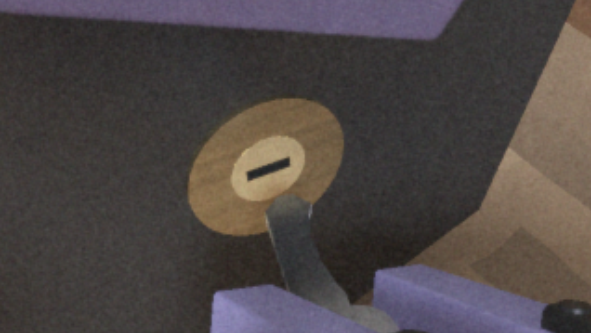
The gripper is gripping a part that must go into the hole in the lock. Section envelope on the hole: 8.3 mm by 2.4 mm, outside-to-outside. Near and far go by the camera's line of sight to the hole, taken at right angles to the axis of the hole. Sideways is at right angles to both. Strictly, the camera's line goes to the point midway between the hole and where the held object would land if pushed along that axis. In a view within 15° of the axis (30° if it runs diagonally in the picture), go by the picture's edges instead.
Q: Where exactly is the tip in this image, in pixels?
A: (285, 199)

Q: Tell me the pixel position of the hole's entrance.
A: (268, 168)

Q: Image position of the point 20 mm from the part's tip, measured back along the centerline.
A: (314, 286)

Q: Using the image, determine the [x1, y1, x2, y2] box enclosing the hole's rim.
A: [246, 156, 290, 181]

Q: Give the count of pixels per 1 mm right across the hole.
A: 5.7

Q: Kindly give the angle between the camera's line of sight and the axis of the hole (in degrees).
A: 46 degrees

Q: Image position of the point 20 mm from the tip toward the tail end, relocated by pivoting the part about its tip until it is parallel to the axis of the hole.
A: (339, 278)

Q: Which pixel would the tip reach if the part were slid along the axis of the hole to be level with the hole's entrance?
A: (256, 158)

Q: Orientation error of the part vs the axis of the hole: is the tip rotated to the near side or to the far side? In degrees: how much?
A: far side, 4 degrees

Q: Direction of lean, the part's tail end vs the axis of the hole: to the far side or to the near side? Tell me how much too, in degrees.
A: near side, 4 degrees

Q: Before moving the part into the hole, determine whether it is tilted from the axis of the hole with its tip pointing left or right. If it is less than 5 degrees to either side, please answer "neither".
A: right

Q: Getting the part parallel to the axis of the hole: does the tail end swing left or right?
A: right

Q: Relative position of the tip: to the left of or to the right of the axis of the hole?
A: left

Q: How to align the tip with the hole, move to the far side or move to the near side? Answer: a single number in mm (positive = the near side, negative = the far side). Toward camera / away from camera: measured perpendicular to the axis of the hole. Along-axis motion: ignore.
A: -3.8

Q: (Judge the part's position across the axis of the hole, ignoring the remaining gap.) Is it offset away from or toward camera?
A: Toward

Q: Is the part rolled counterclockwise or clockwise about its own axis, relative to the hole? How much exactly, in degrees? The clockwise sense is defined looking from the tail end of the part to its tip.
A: clockwise, 2 degrees
